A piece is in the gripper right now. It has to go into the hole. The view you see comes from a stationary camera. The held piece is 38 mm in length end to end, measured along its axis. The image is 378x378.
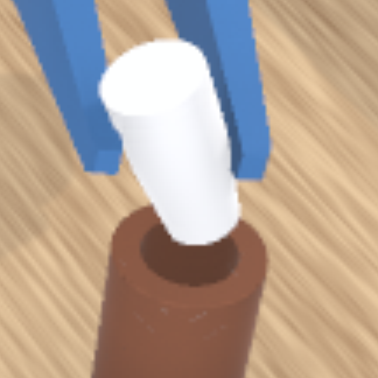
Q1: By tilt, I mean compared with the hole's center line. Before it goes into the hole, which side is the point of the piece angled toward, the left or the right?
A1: It's angled toward the right.
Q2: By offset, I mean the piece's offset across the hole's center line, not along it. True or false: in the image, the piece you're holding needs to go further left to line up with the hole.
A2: True
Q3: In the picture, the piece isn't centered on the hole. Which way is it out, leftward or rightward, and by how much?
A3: Rightward, 2 mm
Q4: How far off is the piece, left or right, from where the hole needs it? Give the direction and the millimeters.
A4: 2 mm right
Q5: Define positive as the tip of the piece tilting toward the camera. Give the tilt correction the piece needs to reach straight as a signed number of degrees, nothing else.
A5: 6
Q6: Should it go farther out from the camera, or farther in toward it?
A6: Farther out from the camera, 2 mm.
